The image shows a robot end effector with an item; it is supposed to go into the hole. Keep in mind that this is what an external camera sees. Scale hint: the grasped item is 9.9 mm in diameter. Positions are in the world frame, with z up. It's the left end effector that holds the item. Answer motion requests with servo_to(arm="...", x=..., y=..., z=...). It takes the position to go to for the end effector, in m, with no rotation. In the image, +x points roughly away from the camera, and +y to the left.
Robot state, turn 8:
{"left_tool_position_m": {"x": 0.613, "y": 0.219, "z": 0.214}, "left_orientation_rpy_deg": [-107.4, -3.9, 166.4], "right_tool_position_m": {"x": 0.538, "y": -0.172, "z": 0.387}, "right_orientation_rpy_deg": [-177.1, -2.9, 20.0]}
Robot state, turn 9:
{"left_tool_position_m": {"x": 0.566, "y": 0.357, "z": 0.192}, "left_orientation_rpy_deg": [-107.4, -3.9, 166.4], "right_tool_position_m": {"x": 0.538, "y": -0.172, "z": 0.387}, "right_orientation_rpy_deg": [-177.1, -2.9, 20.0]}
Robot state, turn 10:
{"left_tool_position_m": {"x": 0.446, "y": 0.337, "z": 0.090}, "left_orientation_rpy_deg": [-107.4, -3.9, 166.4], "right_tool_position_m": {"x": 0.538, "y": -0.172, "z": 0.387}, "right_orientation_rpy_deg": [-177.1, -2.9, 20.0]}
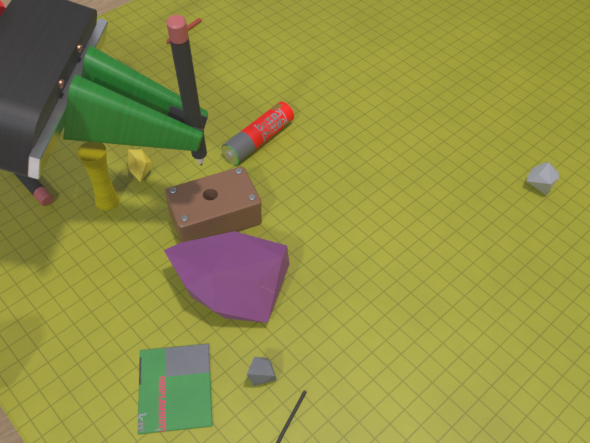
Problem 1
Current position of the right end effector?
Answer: {"x": 0.538, "y": -0.172, "z": 0.387}
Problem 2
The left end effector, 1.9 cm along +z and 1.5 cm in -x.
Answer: servo_to(arm="left", x=0.431, y=0.337, z=0.109)
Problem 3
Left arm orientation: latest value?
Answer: [-107.4, -3.9, 166.4]
